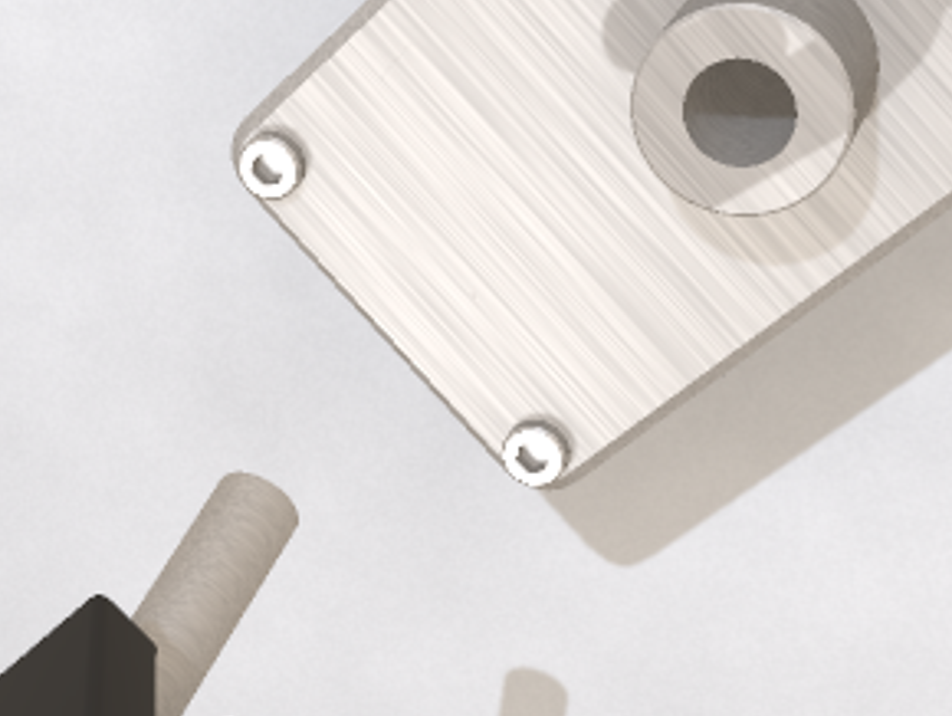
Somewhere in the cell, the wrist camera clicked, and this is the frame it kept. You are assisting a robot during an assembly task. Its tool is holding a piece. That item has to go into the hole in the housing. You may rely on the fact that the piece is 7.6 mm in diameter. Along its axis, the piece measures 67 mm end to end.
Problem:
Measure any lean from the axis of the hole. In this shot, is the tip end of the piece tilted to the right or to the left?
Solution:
It's tilted to the right.
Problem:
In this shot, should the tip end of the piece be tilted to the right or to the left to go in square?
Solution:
It should be tilted to the left.
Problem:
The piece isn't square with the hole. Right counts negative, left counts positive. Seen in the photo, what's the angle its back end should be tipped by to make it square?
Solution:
-5.8°
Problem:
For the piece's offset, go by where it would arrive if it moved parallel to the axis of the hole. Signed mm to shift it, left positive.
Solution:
-30 mm
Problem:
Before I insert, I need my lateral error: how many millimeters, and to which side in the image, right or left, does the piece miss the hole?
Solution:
30 mm, left
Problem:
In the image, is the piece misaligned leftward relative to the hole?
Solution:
Yes
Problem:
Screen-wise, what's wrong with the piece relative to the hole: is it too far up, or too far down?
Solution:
It's too far down on the screen.
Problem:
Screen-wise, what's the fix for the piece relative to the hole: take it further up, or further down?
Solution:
Take it further up on the screen.
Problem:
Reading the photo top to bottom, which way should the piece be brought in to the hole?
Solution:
Toward the top
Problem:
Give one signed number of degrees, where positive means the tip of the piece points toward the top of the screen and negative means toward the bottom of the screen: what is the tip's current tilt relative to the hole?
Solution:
20.4
